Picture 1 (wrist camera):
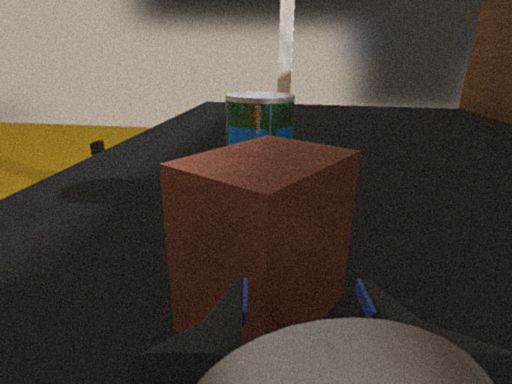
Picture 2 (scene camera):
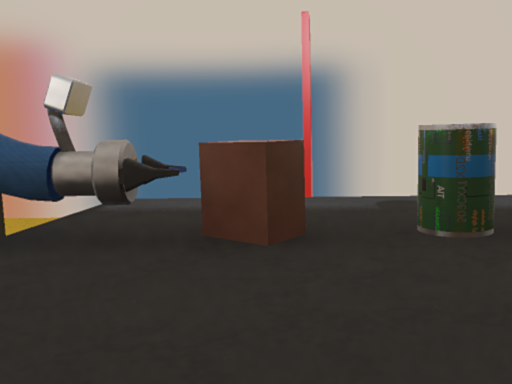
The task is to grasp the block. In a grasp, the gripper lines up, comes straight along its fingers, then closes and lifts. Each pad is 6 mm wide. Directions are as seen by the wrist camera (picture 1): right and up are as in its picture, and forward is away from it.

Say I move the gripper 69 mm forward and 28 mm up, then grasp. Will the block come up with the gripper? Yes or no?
No

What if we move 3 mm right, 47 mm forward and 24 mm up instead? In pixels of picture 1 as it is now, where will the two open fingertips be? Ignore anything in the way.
(256, 210) and (335, 210)

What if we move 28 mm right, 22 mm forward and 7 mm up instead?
(314, 254) and (406, 255)

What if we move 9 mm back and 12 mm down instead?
(246, 327) and (363, 328)

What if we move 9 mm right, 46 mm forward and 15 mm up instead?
(267, 228) and (347, 229)
